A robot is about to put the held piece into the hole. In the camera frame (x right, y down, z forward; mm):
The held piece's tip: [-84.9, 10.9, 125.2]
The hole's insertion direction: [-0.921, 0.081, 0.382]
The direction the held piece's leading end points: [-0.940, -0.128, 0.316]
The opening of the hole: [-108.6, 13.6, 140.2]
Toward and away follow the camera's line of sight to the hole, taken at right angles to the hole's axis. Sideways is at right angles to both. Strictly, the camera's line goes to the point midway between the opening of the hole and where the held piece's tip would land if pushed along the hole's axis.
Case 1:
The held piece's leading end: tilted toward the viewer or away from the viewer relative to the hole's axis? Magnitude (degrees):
4.1 degrees toward
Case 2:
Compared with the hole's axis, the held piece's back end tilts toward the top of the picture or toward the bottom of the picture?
Down
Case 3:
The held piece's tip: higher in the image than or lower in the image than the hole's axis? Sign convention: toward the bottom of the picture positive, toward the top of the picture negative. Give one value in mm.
0
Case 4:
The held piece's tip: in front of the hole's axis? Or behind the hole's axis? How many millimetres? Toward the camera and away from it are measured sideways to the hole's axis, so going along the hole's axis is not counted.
5 mm in front
